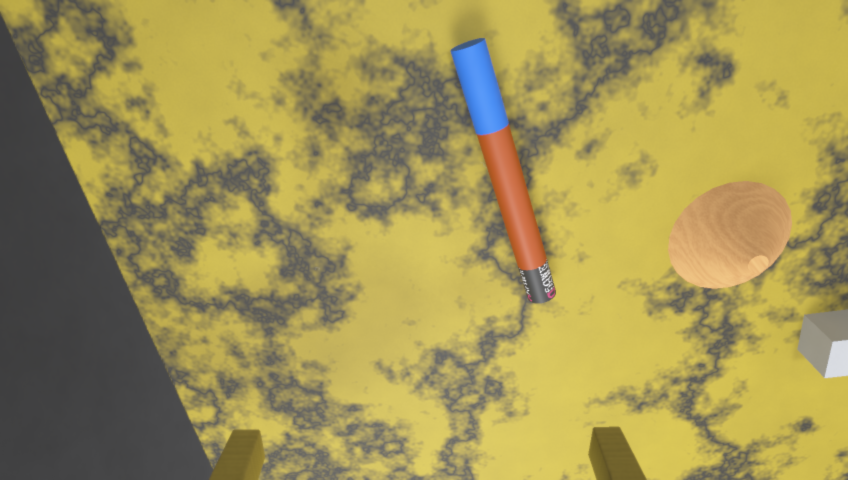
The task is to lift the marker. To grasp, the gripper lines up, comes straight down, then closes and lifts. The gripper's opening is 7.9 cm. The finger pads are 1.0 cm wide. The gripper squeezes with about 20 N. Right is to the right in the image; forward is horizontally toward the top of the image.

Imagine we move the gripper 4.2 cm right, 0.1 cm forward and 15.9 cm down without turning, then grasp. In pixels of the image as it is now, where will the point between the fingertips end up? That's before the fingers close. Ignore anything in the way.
(510, 189)

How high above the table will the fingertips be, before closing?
1.4 cm

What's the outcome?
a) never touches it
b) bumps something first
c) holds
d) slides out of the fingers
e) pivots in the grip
d

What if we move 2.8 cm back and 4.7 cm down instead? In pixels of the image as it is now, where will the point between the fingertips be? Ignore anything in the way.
(425, 394)

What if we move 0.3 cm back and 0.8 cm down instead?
(426, 426)

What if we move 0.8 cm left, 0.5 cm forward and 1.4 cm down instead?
(396, 387)

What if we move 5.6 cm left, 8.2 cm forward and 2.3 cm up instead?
(17, 142)

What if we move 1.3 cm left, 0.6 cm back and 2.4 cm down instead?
(379, 391)

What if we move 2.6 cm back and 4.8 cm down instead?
(425, 387)
